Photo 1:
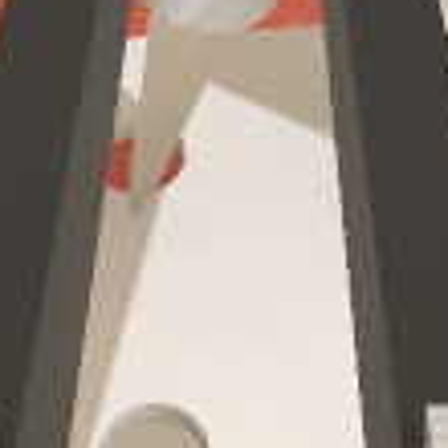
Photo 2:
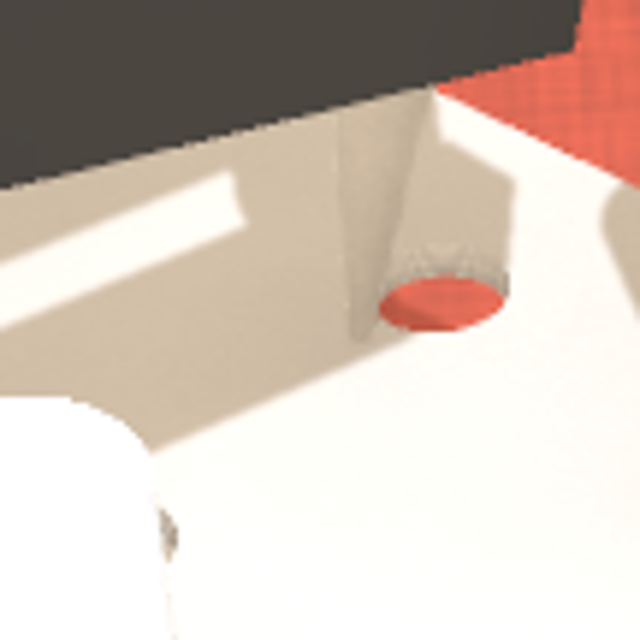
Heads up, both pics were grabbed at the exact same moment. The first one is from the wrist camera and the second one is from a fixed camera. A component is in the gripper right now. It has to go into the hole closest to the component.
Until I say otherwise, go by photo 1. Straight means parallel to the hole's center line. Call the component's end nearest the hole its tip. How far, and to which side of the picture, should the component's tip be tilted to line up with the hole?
13° to the right
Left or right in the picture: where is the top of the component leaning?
Right
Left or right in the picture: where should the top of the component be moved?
Left
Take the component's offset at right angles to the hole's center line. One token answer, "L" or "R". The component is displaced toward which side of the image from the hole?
L
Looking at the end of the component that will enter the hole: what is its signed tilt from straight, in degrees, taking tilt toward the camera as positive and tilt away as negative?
-2°
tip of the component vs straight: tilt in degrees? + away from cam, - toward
+2°
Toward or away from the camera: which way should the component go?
Away from the camera
